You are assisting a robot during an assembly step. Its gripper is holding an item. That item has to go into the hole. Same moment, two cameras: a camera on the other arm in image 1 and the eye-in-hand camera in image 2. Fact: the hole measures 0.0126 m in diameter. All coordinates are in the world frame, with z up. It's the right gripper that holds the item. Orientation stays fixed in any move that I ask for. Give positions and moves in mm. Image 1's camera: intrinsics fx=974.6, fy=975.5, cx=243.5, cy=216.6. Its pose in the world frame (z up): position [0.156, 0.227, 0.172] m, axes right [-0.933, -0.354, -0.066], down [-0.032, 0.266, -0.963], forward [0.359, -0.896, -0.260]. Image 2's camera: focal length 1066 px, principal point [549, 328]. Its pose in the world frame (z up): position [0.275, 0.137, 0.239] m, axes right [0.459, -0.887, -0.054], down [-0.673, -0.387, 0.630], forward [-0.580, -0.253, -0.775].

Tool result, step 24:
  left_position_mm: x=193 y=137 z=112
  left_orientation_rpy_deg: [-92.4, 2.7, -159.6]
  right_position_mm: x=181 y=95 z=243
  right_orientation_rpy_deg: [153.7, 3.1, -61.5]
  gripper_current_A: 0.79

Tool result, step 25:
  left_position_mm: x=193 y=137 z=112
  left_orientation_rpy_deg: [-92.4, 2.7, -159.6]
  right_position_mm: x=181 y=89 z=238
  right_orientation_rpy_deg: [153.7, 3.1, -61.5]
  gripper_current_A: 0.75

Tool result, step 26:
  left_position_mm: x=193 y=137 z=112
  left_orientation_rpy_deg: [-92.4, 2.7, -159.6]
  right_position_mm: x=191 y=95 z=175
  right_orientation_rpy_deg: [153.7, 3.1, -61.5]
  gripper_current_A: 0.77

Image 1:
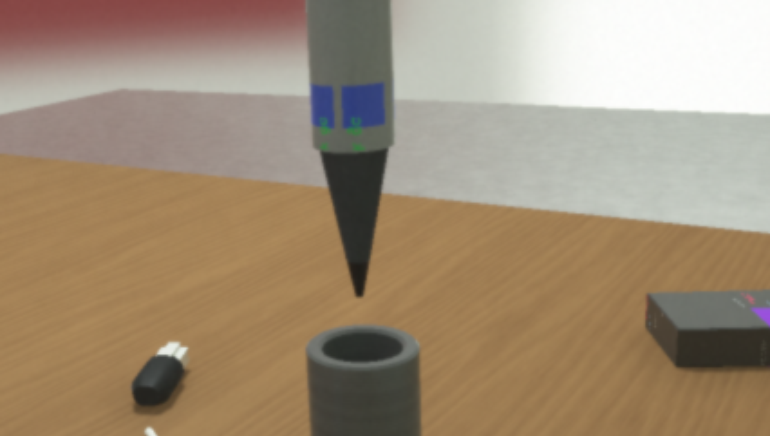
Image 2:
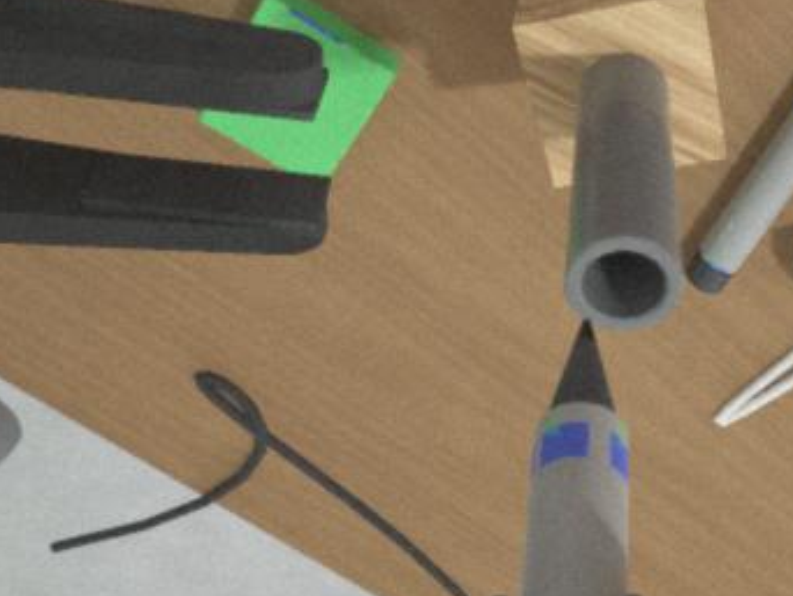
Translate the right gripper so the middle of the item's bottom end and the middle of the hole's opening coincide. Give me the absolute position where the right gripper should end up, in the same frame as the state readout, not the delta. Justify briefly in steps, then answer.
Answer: Now at x=191 y=95 z=175
Move by x=1 y=-5 z=-10
x: 191 + 1 = 192
y: 95 - 5 = 90
z: 175 - 10 = 165
Answer: x=192 y=90 z=165
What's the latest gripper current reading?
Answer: 0.77 A
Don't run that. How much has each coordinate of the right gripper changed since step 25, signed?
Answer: x=10 y=6 z=-63
